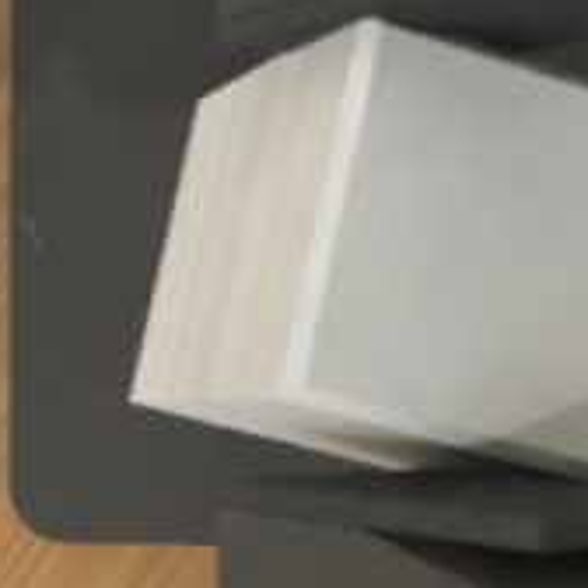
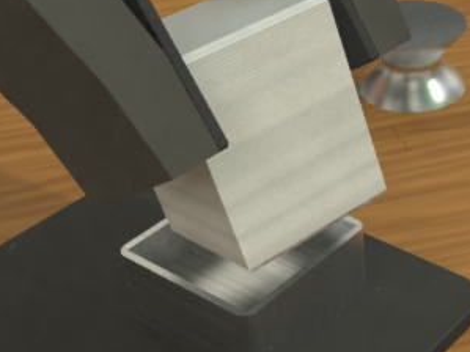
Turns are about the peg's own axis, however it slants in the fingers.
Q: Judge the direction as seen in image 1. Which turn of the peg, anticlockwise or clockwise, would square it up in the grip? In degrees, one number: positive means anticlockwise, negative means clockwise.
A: 14

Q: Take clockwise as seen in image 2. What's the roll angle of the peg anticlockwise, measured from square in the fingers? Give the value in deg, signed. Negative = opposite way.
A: -14
